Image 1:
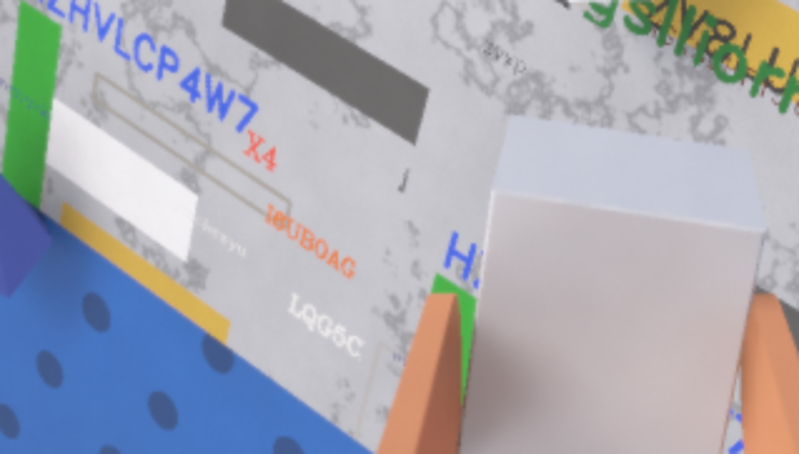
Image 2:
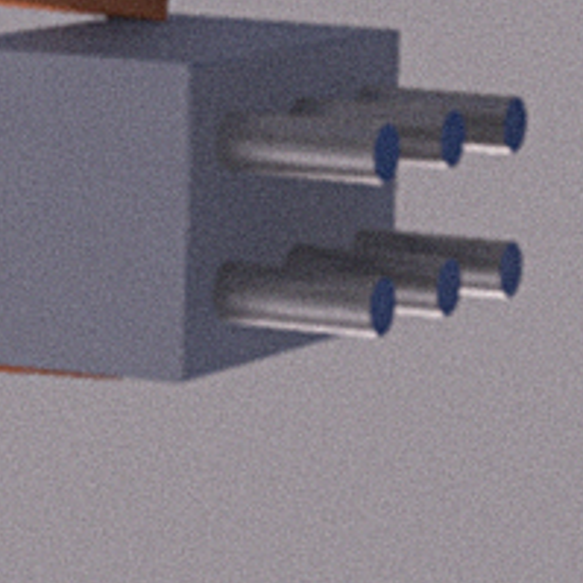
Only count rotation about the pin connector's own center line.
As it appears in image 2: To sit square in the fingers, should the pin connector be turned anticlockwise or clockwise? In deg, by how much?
Clockwise, 8°
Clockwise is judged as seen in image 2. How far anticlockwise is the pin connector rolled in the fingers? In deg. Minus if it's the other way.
+8
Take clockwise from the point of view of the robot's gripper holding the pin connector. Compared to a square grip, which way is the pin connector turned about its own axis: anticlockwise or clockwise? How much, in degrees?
Clockwise, 8°
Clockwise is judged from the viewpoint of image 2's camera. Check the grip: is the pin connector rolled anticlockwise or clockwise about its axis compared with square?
Anticlockwise
